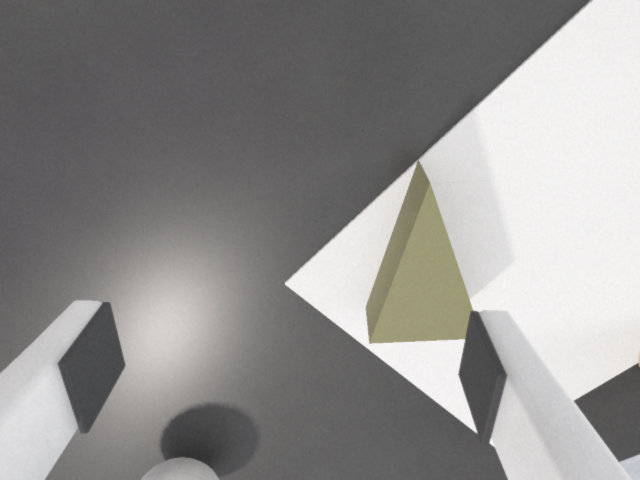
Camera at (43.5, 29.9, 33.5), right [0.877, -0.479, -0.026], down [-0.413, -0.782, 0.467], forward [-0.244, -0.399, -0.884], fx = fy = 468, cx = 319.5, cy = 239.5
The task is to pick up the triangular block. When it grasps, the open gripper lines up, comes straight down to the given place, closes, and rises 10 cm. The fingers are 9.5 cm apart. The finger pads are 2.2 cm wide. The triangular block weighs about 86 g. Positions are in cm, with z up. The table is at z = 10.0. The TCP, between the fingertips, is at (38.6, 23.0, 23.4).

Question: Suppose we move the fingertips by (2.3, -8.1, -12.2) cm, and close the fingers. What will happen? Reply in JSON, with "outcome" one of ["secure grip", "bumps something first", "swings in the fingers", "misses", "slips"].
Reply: {"outcome": "secure grip"}
